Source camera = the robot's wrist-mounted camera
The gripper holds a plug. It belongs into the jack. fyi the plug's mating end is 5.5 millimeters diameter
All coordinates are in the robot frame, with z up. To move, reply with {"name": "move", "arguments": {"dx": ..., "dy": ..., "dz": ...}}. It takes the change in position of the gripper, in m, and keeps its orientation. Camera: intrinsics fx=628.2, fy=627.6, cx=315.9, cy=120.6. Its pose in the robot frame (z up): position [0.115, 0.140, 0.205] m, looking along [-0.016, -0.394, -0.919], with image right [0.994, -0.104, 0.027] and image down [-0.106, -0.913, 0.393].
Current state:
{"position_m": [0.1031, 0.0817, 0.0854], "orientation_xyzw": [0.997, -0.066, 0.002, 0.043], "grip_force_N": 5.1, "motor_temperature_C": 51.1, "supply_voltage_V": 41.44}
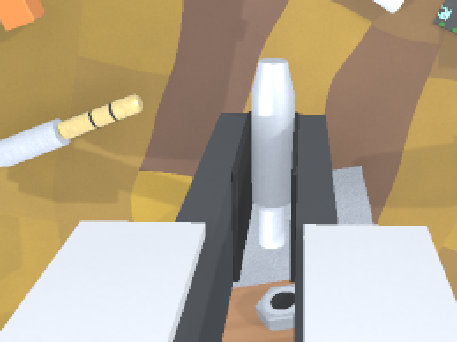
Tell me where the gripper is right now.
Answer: [0.1031, 0.0817, 0.0854]
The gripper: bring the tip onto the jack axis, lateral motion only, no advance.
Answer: {"name": "move", "arguments": {"dx": -0.0003, "dy": 0.0000, "dz": -0.0005}}
